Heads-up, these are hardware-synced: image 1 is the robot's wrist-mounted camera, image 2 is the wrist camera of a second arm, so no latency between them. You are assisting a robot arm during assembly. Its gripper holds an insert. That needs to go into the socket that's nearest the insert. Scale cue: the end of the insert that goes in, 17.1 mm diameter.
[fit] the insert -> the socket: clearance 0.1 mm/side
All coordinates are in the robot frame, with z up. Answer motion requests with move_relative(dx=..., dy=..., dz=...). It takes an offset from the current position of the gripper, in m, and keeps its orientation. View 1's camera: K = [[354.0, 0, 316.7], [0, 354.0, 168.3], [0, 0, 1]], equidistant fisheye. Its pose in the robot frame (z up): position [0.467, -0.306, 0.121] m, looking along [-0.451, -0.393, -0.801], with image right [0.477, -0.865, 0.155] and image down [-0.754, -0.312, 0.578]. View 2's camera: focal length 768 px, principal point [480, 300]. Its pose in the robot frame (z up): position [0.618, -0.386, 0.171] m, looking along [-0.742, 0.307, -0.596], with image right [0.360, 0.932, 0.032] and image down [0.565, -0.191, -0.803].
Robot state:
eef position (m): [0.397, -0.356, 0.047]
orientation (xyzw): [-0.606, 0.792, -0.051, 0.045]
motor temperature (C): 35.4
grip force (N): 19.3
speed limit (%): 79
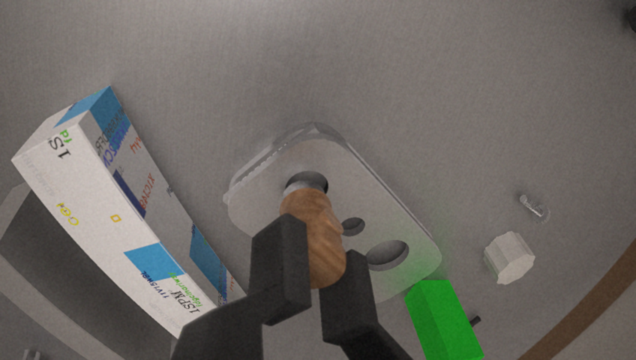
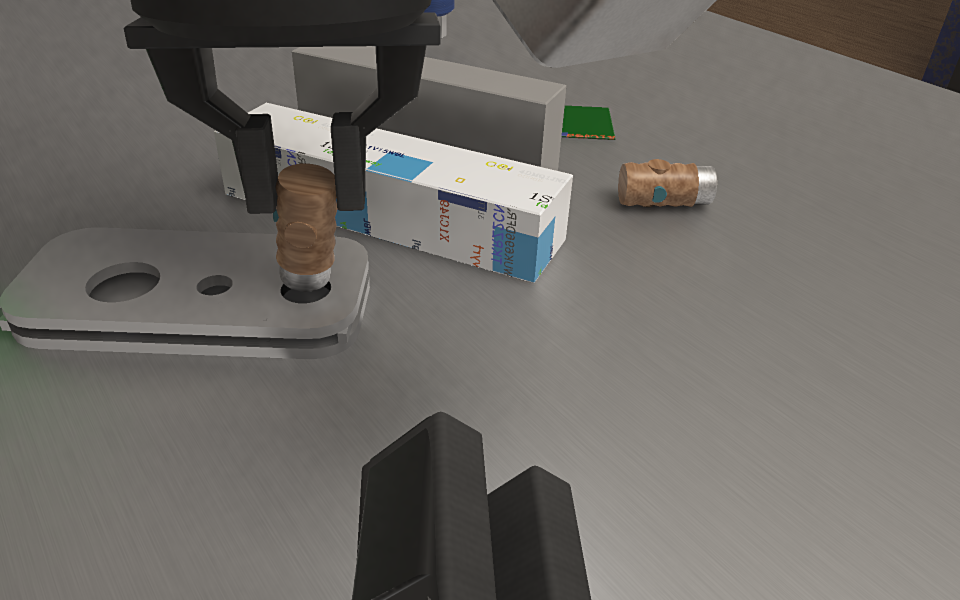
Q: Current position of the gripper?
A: [0.397, -0.356, 0.047]

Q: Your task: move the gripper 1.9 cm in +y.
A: move_relative(dx=0.000, dy=0.019, dz=0.000)
